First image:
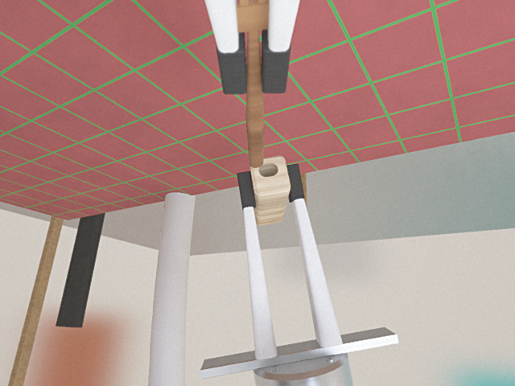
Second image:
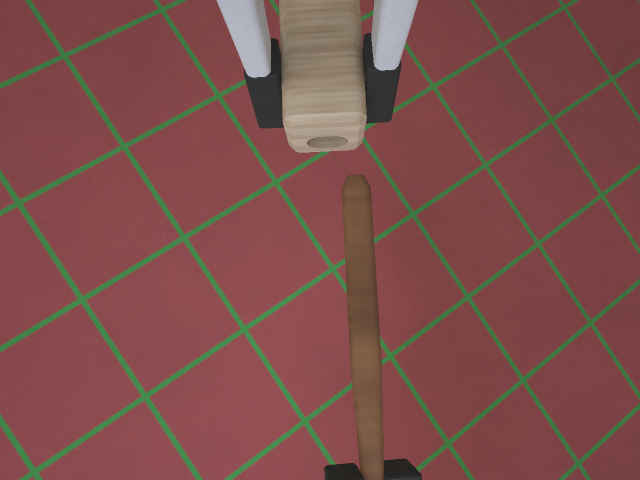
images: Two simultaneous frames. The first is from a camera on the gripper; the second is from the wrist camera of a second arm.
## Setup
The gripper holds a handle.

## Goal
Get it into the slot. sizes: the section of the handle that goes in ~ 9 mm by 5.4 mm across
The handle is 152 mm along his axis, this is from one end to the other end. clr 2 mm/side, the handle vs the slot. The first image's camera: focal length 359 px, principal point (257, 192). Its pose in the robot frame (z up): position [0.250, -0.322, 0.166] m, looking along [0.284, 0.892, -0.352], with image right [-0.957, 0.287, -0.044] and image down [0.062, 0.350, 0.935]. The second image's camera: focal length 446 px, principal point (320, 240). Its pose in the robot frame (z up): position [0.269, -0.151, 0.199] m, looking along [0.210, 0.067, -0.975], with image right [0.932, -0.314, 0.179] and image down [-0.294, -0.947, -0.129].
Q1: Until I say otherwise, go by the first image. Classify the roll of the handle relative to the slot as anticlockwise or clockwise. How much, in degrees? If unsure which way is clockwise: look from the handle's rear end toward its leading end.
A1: clockwise, 1 deg
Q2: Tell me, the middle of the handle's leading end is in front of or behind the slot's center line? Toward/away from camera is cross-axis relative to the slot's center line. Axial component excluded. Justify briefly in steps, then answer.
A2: The first image: leading end at (256, 165), slot at (268, 170)
The second image: leading end at (355, 175), slot at (327, 142)
Let g be the gap along the axis, d the offset away from the first image's camera, and s the offset to the right in the first image
s ≈ -8.0 mm
In the first image it looks 2.4 mm out along the axis: 0.39 g + 0.92 d + 0.04 s = 2.4
In the second image it looks 10.5 mm out along the axis: 0.93 g + 0.35 d - 0.07 s = 10.5
Solving: g = 11.4 mm, d = -1.9 mm
Answer: in front
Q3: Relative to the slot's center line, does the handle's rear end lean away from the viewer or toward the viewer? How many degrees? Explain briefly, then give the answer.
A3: If it were straight, the handle would be seen about 23° from end-on
It's seen about 23° from end-on
Its rear end leans 23 - 23 = 0°
Answer: 0 deg
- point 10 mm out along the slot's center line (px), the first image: (268, 164)
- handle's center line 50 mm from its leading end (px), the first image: (255, 125)
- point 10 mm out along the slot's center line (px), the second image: (328, 173)
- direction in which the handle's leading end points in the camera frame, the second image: [-0.04, -0.99, 0.15]
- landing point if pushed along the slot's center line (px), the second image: (353, 140)
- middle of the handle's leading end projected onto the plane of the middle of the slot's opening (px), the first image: (256, 172)
